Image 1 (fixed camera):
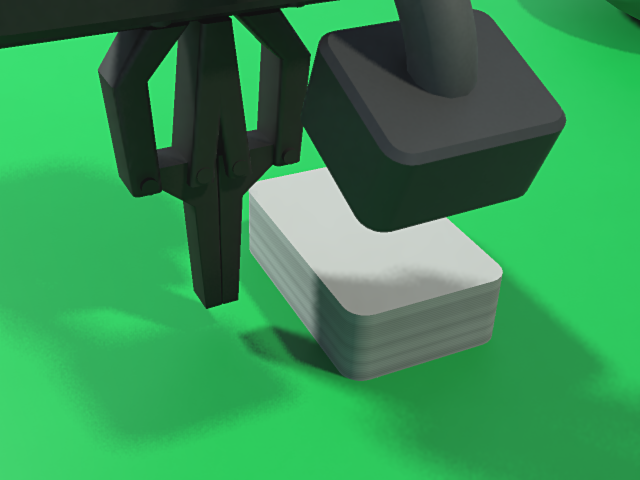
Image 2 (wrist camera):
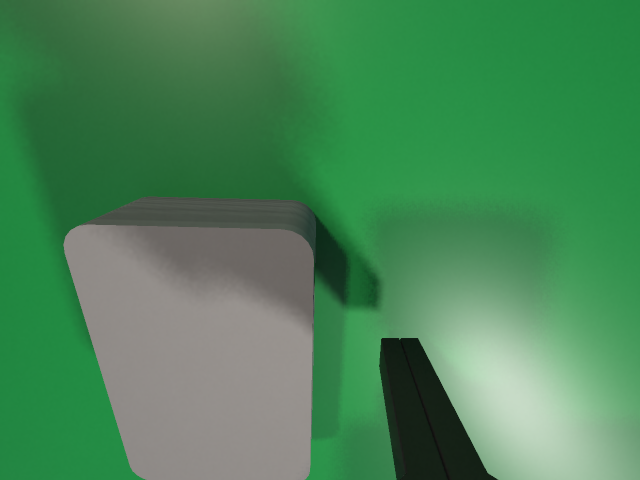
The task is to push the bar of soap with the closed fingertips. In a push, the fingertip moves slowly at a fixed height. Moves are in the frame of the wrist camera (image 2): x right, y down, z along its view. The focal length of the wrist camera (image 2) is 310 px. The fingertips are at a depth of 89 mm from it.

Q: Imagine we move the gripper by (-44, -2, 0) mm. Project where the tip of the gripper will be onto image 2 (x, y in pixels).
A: (242, 346)

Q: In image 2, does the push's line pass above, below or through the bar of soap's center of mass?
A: Through it

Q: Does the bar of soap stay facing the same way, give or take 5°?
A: Yes.

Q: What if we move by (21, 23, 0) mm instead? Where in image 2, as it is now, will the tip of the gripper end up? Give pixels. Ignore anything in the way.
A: (472, 433)

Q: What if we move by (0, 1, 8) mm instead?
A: (391, 348)

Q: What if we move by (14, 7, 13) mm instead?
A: (430, 360)

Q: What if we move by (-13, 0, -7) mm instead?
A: (354, 362)
